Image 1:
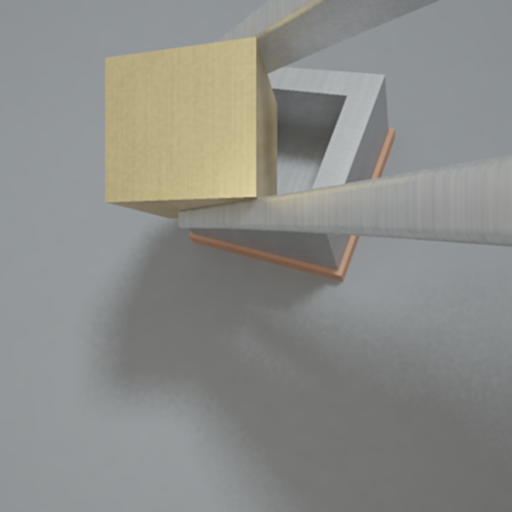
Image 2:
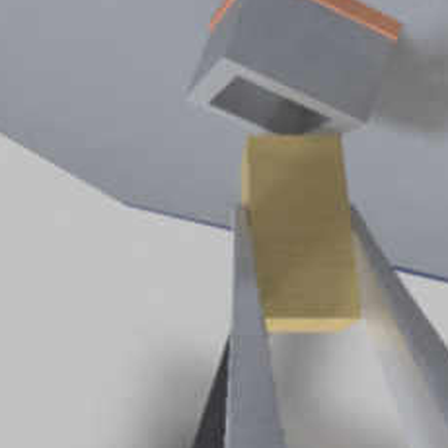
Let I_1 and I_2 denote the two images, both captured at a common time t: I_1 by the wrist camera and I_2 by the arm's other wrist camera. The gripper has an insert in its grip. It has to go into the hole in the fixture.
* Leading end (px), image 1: (221, 163)
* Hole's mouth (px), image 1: (268, 139)
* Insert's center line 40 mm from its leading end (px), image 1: (184, 130)
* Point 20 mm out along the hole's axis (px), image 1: (249, 91)
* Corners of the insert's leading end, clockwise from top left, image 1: (168, 115), (277, 105), (277, 215), (168, 218)
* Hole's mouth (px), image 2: (266, 110)
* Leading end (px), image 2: (287, 153)
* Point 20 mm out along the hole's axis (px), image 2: (242, 179)
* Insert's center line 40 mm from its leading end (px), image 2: (298, 302)
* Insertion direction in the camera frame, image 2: [0.34, -0.89, 0.31]
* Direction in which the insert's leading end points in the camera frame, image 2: [0.00, -0.90, 0.44]
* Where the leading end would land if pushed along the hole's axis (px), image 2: (294, 132)
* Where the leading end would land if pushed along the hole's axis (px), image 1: (228, 176)
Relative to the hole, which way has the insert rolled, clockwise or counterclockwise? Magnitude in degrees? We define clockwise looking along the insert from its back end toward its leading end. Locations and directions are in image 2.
Counterclockwise, 17 degrees
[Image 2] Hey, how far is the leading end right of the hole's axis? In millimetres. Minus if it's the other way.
9.1
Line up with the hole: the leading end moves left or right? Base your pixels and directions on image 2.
Left
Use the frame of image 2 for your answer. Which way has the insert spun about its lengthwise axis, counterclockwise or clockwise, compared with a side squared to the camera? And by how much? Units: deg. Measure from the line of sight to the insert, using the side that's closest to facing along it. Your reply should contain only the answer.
Clockwise, 9 degrees
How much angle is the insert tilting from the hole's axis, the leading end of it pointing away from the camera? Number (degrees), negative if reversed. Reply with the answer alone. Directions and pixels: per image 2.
7
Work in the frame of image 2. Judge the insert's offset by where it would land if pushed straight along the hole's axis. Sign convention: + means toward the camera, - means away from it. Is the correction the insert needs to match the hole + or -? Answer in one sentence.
The correction is +.
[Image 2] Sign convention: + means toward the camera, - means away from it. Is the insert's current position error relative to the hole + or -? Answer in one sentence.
The error is -.
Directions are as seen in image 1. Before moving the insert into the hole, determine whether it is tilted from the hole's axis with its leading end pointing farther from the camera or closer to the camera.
Farther
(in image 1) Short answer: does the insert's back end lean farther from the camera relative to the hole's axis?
No
